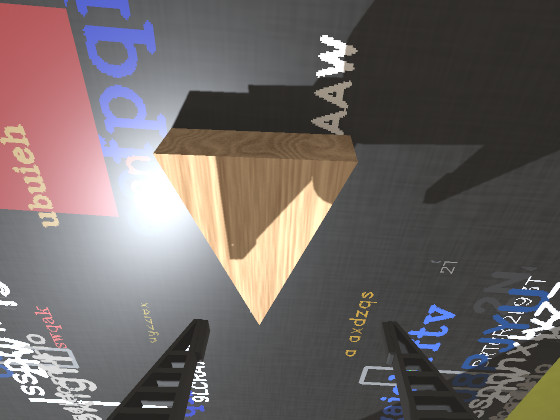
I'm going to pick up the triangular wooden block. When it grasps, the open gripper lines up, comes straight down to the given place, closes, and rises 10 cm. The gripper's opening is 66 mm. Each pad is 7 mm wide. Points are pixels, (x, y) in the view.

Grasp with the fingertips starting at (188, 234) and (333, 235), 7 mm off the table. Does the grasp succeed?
Yes.
